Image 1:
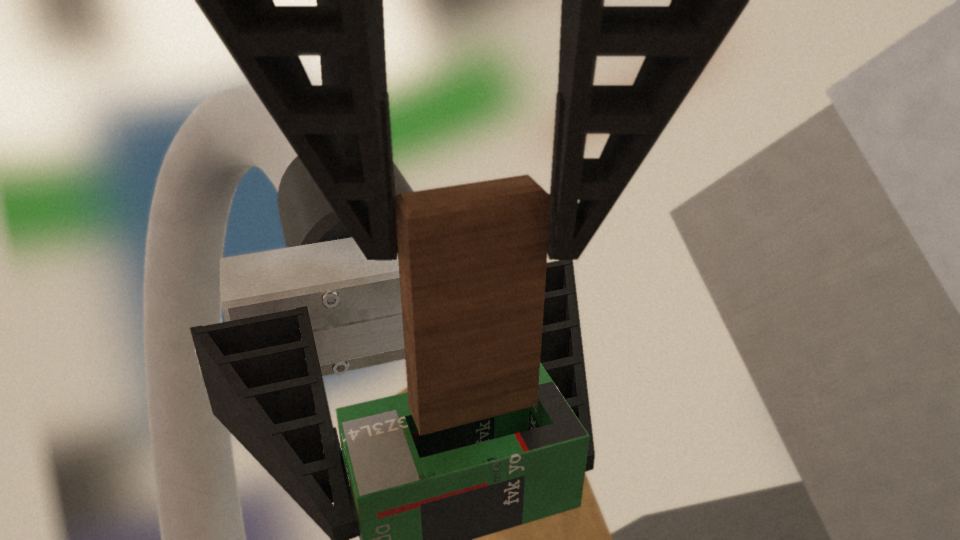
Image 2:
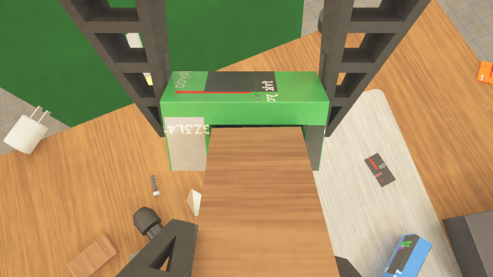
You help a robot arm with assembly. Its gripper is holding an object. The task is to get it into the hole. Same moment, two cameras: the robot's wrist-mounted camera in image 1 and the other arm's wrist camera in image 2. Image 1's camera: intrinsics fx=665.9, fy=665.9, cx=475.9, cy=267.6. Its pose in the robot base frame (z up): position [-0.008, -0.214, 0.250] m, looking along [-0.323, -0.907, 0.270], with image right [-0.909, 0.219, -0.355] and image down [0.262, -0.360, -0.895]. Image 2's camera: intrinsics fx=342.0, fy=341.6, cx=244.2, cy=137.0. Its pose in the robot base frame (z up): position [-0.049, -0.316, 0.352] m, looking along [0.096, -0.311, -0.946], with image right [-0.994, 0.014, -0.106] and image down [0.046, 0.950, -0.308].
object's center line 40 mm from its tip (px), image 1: [472, 234]
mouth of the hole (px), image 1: [478, 419]

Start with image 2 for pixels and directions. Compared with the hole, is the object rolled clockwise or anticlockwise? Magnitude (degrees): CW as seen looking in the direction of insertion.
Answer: anticlockwise, 1°

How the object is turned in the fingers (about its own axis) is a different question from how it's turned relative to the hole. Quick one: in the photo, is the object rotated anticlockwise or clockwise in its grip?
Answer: It's rotated anticlockwise in its grip.

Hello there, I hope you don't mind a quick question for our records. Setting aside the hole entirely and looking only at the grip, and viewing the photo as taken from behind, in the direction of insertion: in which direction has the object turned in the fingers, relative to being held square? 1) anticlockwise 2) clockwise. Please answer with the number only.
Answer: 1
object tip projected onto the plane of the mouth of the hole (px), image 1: [472, 413]
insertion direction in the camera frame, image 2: [0.00, -0.55, 0.83]
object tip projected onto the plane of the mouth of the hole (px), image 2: [255, 135]
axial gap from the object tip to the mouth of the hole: 1.3 mm
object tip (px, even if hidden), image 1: [472, 409]
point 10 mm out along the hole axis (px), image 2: [258, 163]
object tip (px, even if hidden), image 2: [256, 138]

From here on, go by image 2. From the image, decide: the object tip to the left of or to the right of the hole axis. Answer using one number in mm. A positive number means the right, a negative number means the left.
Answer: -0.4
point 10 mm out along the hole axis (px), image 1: [478, 381]
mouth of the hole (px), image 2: [257, 141]
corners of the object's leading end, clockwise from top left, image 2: [215, 129], [296, 127], [295, 147], [216, 148]
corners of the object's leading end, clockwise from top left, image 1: [414, 411], [518, 385], [530, 406], [423, 434]
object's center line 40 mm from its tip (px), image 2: [262, 258]

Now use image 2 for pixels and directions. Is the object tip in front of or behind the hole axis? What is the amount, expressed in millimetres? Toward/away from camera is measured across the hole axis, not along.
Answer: in front, 2.0 mm

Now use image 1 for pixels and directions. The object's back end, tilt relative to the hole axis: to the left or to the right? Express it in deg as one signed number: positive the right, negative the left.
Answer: 0
